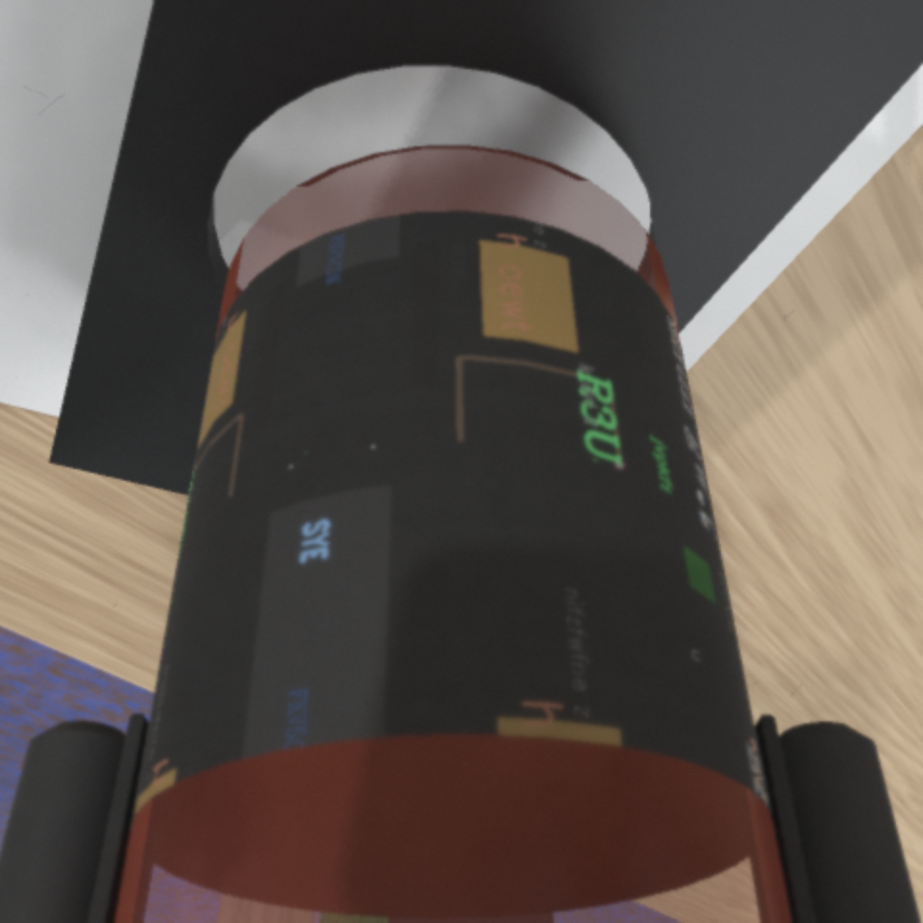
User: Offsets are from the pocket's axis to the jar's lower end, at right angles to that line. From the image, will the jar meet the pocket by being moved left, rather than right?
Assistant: Yes
